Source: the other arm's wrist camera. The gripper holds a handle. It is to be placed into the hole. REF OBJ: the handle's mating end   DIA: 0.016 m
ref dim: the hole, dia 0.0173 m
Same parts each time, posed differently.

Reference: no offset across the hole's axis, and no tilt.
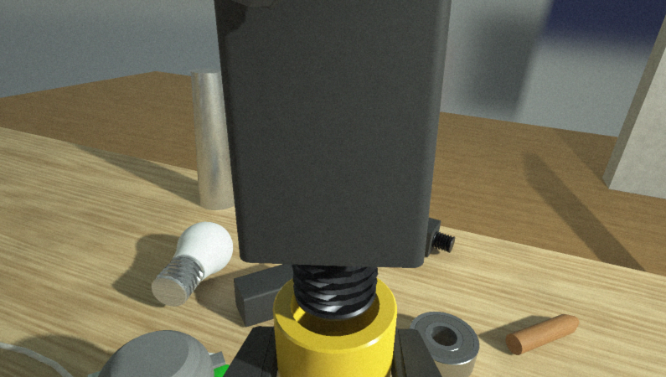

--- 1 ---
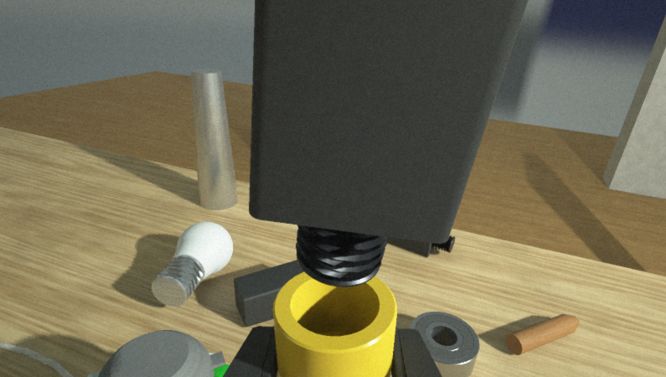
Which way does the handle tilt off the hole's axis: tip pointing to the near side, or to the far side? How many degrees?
7 degrees to the far side
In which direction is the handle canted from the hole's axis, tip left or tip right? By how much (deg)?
7 degrees left
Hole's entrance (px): (335, 302)
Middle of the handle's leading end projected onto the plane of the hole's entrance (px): (338, 302)
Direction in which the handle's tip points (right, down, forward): [-0.14, 0.82, 0.55]

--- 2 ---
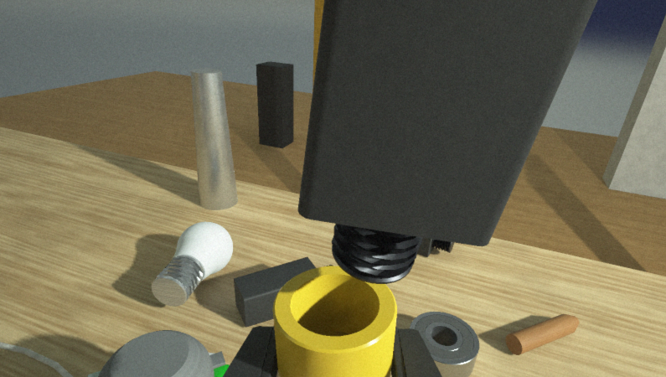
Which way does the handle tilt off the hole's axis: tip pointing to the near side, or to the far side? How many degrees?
8 degrees to the far side
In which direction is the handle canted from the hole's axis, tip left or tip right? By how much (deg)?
8 degrees left
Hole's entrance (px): (335, 302)
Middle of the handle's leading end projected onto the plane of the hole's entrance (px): (369, 296)
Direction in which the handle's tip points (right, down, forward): [-0.15, 0.81, 0.57]

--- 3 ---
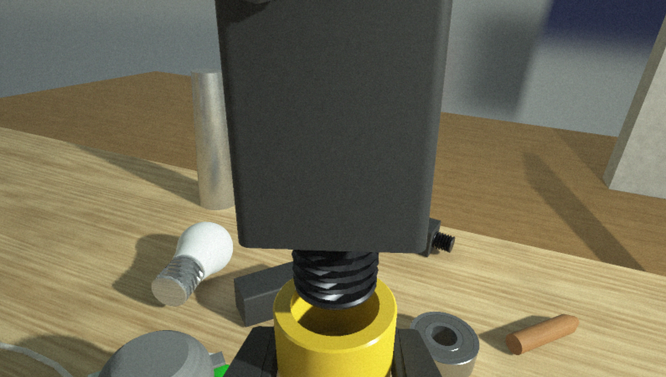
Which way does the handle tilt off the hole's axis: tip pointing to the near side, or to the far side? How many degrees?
0 degrees
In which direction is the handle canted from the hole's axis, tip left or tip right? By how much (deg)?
0 degrees
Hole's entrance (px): (335, 302)
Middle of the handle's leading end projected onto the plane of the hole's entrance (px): (335, 301)
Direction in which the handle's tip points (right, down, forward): [-0.02, 0.89, 0.45]

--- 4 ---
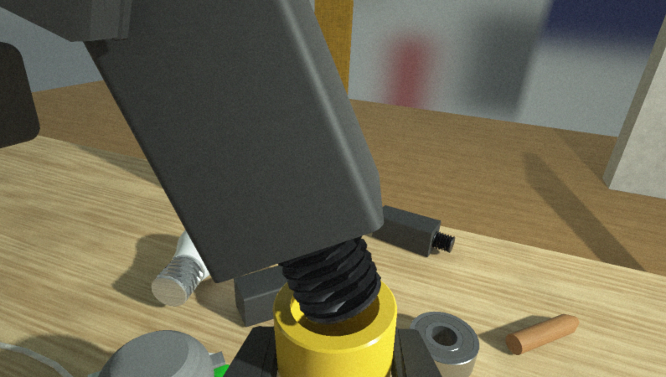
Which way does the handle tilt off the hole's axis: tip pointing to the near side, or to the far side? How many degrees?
8 degrees to the near side
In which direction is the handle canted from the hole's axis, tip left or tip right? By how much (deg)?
22 degrees right
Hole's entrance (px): (335, 302)
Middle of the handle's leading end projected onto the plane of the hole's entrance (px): (342, 310)
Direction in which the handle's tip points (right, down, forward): [0.37, 0.88, 0.31]

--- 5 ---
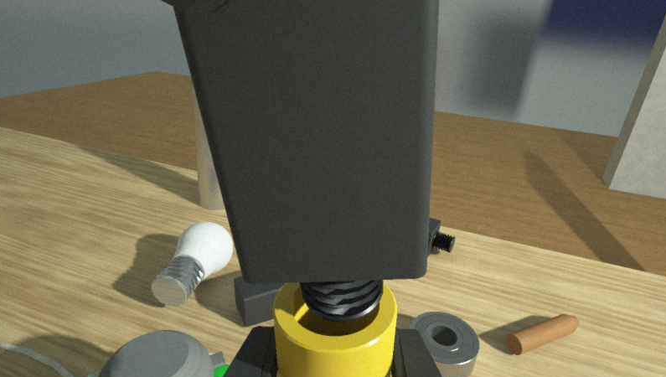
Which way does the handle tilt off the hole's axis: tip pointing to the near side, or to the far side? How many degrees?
7 degrees to the far side
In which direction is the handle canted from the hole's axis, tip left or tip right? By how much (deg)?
5 degrees right
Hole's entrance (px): (335, 302)
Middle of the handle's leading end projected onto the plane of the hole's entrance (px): (342, 299)
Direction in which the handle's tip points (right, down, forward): [0.06, 0.83, 0.56]
